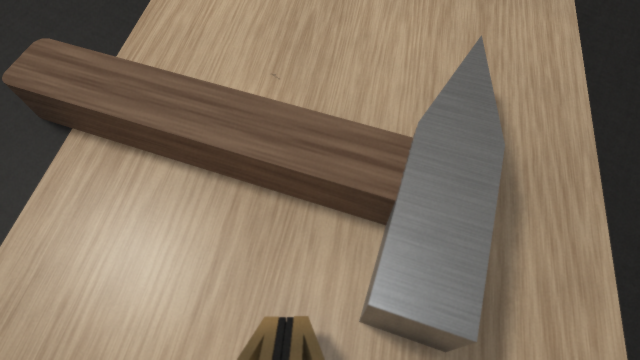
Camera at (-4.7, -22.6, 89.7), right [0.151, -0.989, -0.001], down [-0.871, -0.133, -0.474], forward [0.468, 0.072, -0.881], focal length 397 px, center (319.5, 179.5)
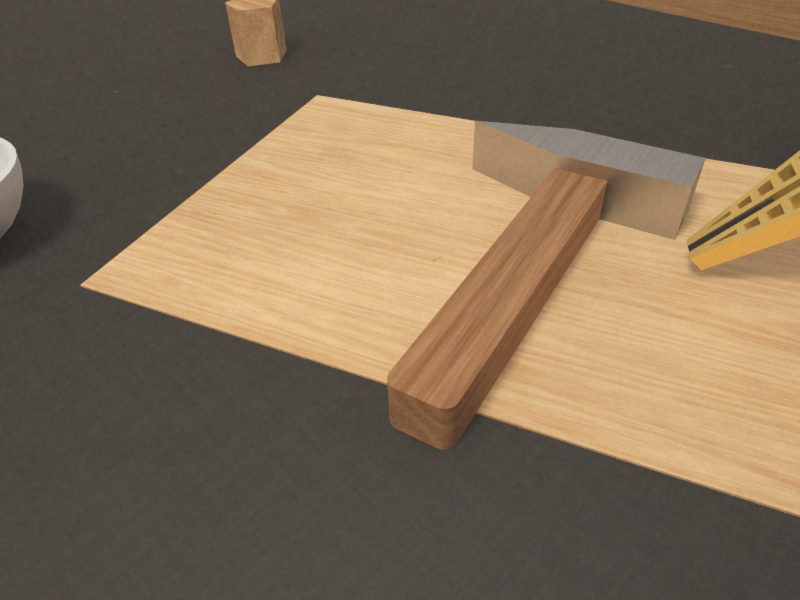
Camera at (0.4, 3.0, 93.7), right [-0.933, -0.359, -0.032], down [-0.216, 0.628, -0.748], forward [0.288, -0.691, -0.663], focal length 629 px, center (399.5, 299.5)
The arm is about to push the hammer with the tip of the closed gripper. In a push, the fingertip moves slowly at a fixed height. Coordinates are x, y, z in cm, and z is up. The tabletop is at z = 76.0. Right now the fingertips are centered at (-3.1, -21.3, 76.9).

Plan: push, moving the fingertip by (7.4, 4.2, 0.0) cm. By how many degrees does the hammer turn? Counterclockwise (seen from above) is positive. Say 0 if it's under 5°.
-15
